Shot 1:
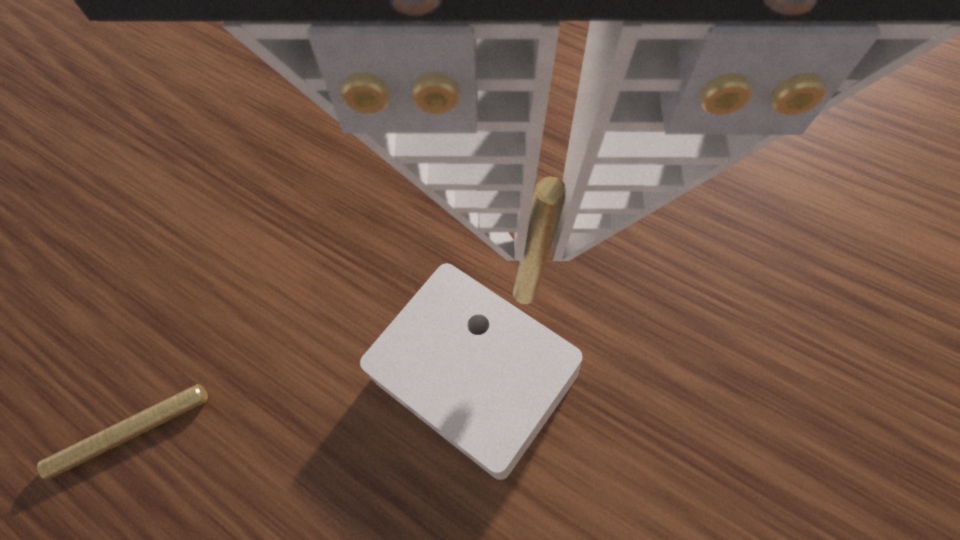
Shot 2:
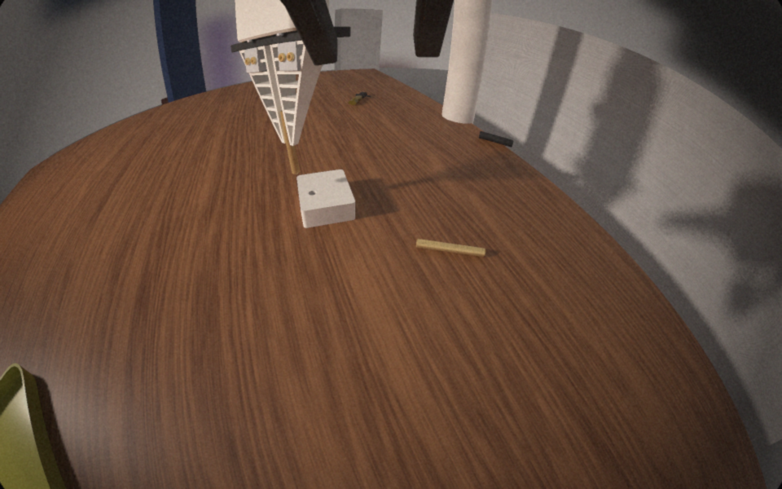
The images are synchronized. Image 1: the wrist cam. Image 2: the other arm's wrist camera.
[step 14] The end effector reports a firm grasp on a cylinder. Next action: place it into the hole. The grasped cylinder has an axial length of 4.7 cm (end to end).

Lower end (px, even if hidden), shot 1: (524, 294)
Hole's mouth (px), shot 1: (478, 324)
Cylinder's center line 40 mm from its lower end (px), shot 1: (546, 210)
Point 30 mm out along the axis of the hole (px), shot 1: (466, 278)
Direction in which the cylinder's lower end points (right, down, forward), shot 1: [-0.04, 0.44, 0.90]
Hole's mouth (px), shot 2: (312, 192)
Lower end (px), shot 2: (296, 172)
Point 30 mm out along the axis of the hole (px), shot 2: (308, 156)
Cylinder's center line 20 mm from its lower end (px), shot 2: (291, 147)
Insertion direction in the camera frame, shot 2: [-0.07, 0.71, 0.70]
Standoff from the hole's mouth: 14.0 mm
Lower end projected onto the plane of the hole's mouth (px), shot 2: (298, 188)
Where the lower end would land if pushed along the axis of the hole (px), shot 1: (524, 314)
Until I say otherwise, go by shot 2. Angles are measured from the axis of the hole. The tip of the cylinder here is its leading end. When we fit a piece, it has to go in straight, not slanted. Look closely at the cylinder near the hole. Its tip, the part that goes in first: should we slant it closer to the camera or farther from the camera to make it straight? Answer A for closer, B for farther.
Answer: B
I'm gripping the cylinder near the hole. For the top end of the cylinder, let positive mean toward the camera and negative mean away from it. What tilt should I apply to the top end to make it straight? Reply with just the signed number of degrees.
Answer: 5
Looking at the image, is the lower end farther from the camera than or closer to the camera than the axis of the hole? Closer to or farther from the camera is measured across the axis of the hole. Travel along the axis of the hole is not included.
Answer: Farther
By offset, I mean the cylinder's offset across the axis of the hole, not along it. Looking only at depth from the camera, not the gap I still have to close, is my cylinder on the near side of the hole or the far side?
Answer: It's on the far side.
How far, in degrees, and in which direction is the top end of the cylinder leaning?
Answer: 4° to the left
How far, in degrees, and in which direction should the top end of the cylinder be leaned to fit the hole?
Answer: 4° to the right
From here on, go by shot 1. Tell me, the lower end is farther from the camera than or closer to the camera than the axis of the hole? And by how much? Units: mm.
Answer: Farther, 1.1 mm
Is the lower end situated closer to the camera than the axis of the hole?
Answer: No
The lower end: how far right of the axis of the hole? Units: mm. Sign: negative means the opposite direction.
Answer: 13.0
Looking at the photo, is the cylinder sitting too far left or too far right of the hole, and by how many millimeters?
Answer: Too far right, 13.0 mm
